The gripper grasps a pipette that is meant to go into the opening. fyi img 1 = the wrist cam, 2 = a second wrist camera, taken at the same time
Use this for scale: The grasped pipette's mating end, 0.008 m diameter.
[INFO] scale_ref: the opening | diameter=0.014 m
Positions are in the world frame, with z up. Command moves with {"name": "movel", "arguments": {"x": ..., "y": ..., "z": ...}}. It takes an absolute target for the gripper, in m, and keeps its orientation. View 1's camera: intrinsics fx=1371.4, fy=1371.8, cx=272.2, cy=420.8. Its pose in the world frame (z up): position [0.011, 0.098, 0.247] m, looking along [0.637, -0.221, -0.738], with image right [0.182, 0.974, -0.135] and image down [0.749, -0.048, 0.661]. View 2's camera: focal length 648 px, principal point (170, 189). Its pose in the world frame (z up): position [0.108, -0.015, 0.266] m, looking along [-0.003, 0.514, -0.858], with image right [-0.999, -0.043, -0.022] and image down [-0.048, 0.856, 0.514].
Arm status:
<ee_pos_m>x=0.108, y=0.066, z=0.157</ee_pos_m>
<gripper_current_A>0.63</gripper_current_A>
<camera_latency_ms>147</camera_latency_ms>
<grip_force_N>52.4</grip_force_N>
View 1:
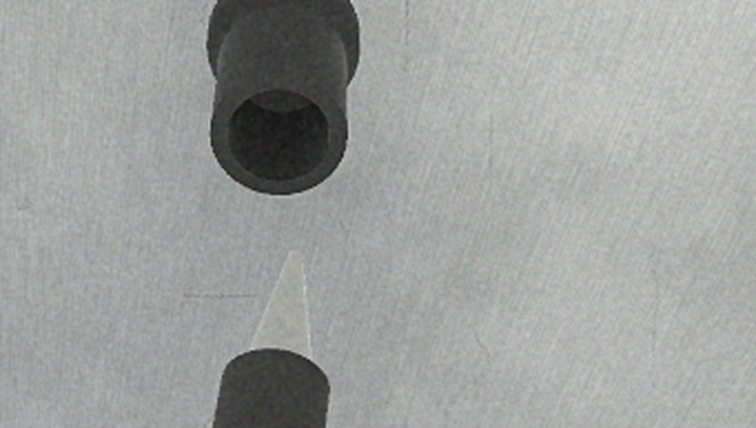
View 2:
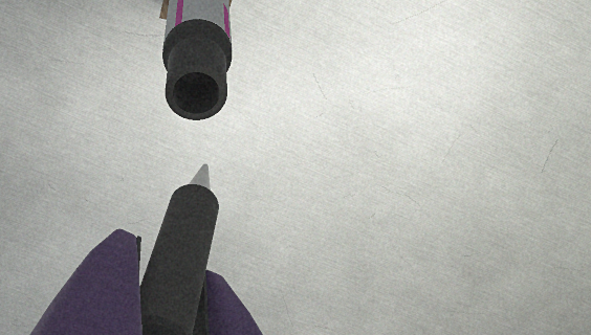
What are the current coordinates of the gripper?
x=0.108, y=0.066, z=0.157
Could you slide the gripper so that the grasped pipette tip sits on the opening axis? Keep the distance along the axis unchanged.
{"name": "movel", "arguments": {"x": 0.111, "y": 0.063, "z": 0.157}}
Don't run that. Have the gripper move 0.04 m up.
{"name": "movel", "arguments": {"x": 0.108, "y": 0.066, "z": 0.197}}
